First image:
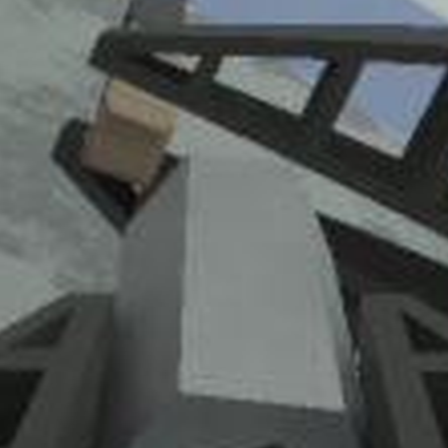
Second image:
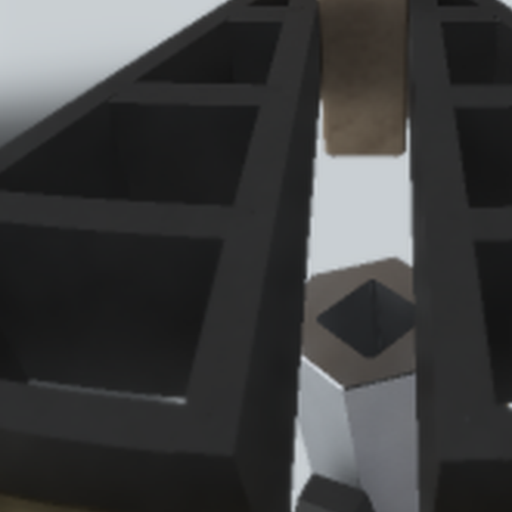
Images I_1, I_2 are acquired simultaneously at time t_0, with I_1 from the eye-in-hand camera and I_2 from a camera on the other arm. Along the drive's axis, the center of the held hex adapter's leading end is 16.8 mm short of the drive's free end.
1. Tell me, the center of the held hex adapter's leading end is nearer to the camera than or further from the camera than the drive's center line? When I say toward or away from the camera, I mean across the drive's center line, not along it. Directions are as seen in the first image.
further
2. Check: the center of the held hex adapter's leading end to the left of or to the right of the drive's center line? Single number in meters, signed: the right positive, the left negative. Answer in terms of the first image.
0.0124
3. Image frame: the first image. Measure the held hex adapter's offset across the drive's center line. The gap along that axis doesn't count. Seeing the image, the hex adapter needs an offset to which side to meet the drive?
The left
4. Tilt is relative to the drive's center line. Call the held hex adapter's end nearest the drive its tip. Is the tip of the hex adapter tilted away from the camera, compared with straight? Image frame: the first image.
No
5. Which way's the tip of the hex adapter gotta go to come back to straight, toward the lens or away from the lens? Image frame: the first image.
Away
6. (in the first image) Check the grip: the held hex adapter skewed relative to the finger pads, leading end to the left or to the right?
left
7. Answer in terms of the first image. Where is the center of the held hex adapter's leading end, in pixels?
(229,240)
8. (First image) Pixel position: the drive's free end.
(126,145)
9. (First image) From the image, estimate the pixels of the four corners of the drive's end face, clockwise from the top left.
(108,105), (168,129), (144,185), (85,162)
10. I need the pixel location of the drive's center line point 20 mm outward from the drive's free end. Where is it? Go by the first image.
(115,200)
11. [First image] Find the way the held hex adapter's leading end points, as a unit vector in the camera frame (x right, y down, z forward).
[-0.03, -0.52, 0.85]
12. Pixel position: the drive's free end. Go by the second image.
(366,139)
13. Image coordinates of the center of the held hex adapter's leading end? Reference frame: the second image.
(371,317)
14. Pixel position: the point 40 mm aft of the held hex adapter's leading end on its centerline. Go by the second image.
(393,485)
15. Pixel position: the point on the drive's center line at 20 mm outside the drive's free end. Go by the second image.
(368,260)
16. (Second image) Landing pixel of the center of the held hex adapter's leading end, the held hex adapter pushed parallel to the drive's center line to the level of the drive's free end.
(369,212)
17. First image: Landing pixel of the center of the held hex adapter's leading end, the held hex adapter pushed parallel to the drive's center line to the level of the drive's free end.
(224,190)
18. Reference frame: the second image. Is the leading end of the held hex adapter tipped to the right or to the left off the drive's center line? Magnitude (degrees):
left, 4°
